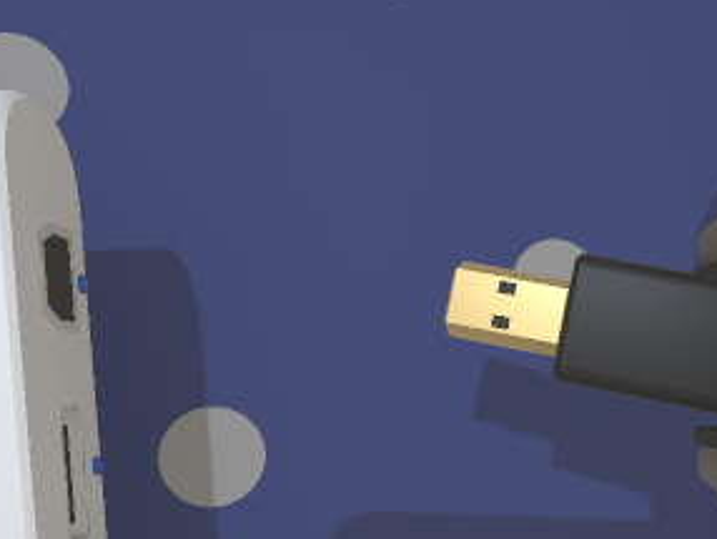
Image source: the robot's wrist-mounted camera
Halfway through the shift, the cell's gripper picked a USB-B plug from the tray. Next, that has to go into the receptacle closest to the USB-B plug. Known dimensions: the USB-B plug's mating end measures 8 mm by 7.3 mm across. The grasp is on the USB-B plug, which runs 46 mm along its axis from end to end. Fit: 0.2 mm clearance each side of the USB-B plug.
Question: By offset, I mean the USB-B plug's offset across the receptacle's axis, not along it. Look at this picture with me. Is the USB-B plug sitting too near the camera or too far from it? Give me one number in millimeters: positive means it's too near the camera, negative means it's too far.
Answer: +2.0 mm
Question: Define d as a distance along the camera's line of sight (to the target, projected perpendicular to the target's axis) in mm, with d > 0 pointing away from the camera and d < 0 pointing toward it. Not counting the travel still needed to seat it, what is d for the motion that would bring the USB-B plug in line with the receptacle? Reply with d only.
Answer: 2.0
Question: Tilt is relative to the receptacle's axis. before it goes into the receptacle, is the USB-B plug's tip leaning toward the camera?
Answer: no
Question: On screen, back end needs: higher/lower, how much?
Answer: Higher, 13°
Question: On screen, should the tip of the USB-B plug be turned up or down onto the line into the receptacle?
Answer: down
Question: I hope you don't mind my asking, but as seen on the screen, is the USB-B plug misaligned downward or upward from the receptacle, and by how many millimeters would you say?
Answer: Downward, 4.2 mm
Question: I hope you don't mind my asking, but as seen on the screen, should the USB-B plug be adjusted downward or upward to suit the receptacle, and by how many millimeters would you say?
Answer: Upward, 4.2 mm
